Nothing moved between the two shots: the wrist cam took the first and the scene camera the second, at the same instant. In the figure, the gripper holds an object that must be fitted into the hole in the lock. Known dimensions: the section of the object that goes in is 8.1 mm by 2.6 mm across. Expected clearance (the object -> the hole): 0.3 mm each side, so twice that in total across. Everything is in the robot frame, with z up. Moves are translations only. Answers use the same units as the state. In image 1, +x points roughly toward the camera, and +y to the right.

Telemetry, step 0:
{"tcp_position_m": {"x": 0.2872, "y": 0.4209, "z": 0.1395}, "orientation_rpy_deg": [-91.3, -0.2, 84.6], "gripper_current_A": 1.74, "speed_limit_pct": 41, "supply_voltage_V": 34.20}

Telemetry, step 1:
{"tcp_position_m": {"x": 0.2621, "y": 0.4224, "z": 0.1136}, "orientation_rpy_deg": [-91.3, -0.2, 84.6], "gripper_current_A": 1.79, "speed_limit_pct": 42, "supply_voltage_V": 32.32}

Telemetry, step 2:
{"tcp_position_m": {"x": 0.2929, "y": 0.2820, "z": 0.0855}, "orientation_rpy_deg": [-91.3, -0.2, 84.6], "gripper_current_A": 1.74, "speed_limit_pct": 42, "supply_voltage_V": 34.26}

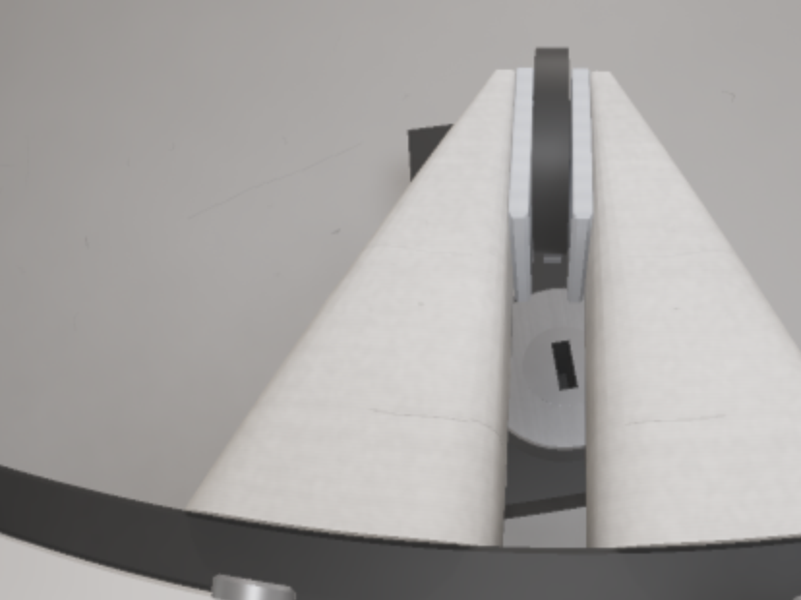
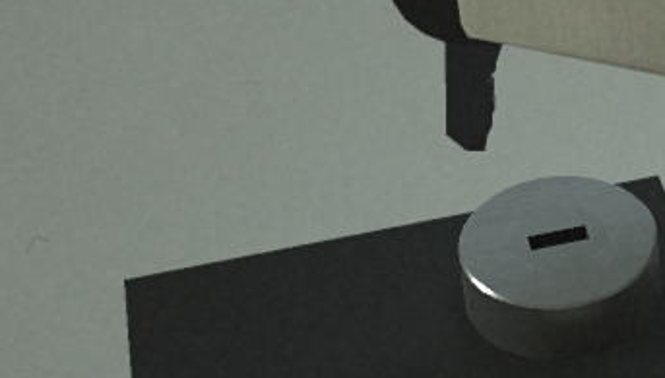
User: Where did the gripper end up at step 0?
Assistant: {"x": 0.2872, "y": 0.4209, "z": 0.1395}
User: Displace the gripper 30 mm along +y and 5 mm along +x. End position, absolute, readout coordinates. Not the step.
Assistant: {"x": 0.2979, "y": 0.3120, "z": 0.0855}
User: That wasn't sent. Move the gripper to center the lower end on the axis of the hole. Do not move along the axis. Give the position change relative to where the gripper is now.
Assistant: {"x": 0.0103, "y": 0.0015, "z": 0.0000}
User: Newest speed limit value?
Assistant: 42%
